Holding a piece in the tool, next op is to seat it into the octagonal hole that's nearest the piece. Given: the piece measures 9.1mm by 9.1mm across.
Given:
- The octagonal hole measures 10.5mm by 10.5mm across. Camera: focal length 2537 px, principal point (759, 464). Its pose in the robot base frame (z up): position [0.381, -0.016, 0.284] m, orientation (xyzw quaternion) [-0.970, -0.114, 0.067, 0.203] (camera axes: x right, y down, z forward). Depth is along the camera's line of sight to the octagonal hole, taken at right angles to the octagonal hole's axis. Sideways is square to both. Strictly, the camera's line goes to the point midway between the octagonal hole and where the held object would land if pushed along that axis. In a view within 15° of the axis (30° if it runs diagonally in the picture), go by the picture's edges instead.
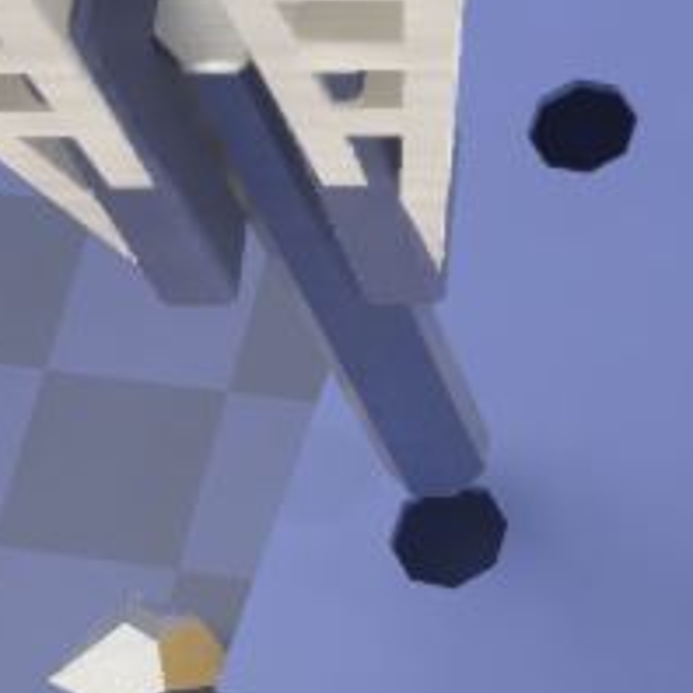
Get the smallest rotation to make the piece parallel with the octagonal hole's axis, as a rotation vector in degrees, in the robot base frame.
[1, 1, 0]
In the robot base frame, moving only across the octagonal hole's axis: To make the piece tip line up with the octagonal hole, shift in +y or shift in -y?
-y
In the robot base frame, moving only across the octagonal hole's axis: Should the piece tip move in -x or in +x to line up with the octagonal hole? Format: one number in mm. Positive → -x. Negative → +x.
-0.5
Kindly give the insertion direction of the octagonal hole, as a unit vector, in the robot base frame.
[0.00, 0.00, -1.00]
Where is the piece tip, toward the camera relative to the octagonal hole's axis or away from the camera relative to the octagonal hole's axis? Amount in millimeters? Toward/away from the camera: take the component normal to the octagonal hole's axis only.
3.6 mm away
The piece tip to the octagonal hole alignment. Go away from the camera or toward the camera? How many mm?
3.6 mm toward
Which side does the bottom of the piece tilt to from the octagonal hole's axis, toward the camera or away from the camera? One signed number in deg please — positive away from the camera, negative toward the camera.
-1.1
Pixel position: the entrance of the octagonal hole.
(448, 533)
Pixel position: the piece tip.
(438, 453)
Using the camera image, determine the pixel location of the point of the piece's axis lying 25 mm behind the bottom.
(373, 322)
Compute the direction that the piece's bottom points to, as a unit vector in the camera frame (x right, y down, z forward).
[0.10, 0.42, 0.90]
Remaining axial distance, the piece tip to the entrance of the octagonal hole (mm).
8.4 mm
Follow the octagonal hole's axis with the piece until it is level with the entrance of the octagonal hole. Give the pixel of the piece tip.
(456, 491)
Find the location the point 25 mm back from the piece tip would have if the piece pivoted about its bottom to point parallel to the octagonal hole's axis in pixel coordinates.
(377, 326)
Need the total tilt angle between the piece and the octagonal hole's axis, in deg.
1.2
